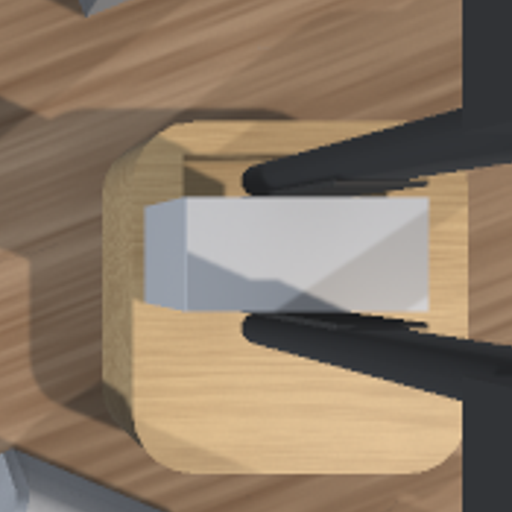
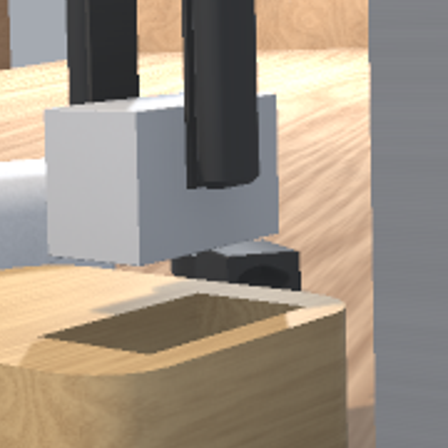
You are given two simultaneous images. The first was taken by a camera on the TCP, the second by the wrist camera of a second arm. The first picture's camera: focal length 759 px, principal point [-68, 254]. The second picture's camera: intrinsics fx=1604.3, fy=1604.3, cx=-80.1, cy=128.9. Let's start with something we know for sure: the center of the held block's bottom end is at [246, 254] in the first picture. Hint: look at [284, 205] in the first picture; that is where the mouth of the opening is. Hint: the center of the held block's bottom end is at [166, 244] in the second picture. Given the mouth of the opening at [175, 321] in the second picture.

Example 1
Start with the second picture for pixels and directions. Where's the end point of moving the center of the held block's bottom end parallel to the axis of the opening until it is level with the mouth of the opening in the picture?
[168, 301]

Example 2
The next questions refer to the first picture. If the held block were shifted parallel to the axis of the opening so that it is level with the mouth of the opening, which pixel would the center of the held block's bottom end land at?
[227, 254]

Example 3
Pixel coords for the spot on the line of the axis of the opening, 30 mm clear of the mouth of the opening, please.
[385, 190]

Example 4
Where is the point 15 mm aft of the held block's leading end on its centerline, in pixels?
[288, 254]

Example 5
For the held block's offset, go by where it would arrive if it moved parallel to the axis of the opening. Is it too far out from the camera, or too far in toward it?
Too far in toward the camera, 10.9 mm.

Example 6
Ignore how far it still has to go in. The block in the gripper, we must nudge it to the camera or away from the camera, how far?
Away from the camera, 10.9 mm.

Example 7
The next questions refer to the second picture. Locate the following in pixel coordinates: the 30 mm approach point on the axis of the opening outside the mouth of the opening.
[169, 101]

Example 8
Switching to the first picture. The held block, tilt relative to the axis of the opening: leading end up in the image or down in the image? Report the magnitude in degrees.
0 degrees

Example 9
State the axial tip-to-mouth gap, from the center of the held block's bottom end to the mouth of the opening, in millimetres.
8.4

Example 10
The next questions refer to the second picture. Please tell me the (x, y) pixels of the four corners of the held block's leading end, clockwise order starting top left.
[48, 256], [190, 225], [279, 233], [139, 267]

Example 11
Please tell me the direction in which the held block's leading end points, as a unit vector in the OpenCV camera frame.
[0.04, 1.00, 0.08]

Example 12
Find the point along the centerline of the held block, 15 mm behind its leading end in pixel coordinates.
[164, 141]

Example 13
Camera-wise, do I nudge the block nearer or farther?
nearer

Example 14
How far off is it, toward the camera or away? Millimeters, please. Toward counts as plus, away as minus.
-13.5 mm

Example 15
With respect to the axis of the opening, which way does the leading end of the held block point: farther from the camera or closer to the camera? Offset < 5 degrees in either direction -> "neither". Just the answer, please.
neither

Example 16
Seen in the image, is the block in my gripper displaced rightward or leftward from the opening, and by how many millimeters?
Leftward, 1.0 mm

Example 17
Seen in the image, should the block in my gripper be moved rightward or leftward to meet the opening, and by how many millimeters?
Rightward, 1.0 mm
